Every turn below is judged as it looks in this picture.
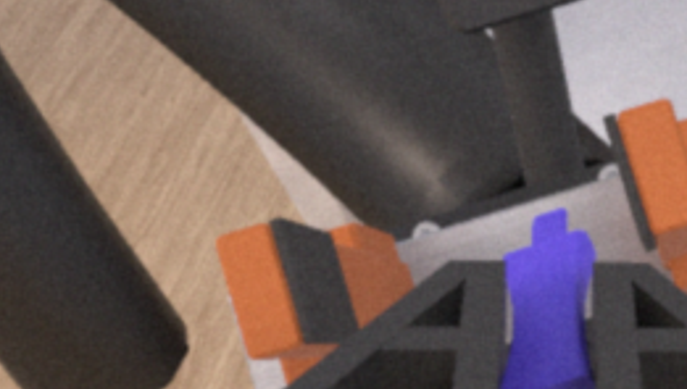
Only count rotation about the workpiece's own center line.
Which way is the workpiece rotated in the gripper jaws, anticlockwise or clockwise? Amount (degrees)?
anticlockwise, 22°
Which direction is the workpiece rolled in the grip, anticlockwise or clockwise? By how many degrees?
anticlockwise, 22°
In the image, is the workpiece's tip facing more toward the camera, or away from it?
away
